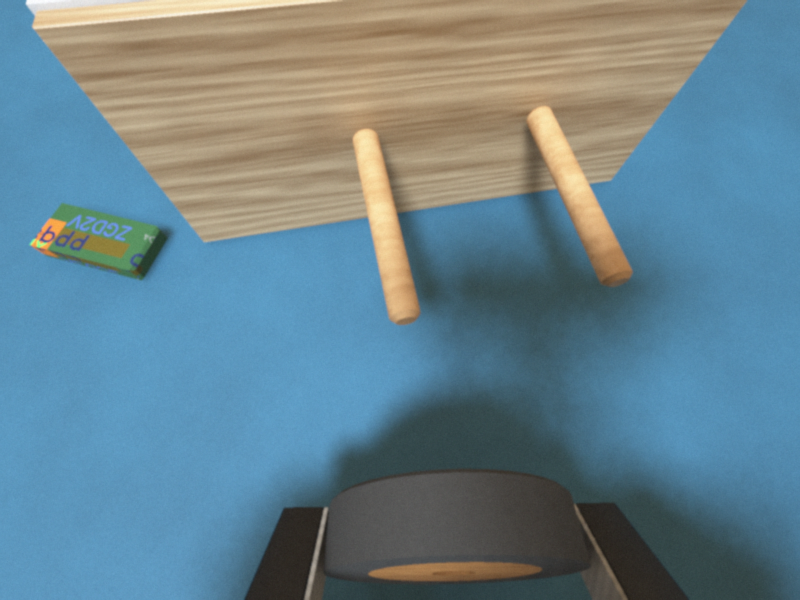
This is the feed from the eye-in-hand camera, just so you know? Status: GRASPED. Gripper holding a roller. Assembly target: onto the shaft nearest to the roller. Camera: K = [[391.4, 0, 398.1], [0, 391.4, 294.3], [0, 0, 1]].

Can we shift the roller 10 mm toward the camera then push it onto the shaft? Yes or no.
No. Swing the roller's tail end 9° right and 17° away from the camera, pivoting on its leading end. Then make that move, and slide it straight on.
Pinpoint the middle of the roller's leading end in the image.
(447, 503)
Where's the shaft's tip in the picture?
(406, 321)
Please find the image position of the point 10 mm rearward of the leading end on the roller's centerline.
(452, 561)
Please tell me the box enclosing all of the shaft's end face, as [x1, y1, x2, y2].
[396, 317, 416, 325]
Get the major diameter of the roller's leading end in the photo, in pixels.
240 px
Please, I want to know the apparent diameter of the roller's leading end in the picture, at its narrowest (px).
59 px
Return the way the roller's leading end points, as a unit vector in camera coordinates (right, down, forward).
[-0.01, -0.76, 0.65]
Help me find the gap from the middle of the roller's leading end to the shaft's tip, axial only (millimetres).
37 mm
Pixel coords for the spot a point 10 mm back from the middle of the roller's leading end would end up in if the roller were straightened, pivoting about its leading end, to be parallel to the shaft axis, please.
(460, 559)
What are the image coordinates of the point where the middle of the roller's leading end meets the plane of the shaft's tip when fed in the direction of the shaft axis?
(410, 334)
